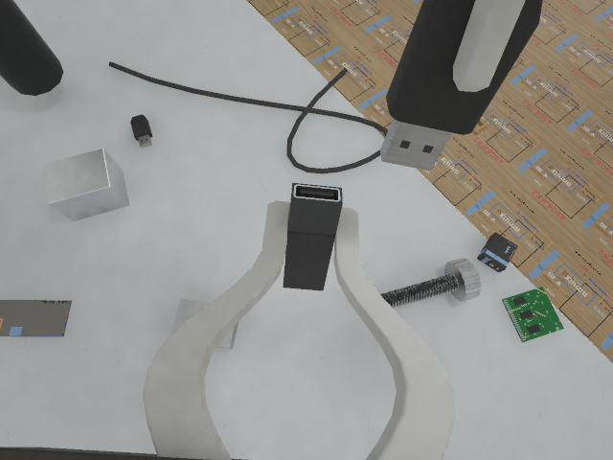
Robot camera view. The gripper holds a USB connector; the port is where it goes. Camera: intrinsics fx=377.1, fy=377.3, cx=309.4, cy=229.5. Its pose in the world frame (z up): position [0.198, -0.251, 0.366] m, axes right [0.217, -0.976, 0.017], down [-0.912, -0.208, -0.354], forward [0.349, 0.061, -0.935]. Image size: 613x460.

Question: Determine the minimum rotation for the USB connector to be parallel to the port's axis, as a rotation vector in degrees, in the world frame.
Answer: [-6, 1, 3]
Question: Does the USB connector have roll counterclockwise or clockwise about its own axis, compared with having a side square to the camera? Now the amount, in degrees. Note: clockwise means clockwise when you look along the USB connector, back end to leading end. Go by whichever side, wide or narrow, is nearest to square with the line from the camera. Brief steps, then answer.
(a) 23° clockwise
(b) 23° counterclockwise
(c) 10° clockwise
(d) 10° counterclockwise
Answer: Across its leading end, its midline runs from [380, 156] to [429, 165]
Square to the camera, that would run from [381, 150] to [428, 171]
So it's rolled about 23° counterclockwise
So: b
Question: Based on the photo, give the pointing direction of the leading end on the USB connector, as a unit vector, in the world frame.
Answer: [-0.38, 0.11, -0.92]
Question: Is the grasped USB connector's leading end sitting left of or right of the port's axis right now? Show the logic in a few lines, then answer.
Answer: Leading end at [404, 160], port at [317, 193]
Gap along the axis ≈ 20.8 mm
Pushed straight in, it lands at [383, 224]
Its miss has a component of 71.5 px right
Scale that way ≈ 3.58 px/mm
Offset = 71.5 / 3.58 = 20.0 mm
So: Right
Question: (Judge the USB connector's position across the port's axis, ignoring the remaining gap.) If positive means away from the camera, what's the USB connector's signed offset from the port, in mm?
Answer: -6.4 mm
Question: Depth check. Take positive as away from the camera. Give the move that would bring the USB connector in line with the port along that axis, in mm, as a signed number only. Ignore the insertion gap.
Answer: +6.4
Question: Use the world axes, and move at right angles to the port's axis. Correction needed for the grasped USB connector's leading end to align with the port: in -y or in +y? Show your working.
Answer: Move right ≈ -20.0 mm, along [-0.04, -1.00, 0.01]
Move away from the camera ≈ 6.4 mm, along [0.91, -0.04, -0.41]
y: -20.0 × -1.0 + 6.4 × -0.04 = 19.7 mm
So: +y
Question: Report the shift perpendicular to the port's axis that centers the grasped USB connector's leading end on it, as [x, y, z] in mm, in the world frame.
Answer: [6.5, 19.7, -2.9]
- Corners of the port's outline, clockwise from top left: [296, 185], [337, 189], [338, 200], [295, 196]
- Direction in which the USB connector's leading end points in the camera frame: [-0.21, 0.65, 0.73]
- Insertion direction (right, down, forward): [-0.10, 0.69, 0.71]
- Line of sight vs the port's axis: 50°
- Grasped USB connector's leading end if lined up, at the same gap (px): [326, 129]
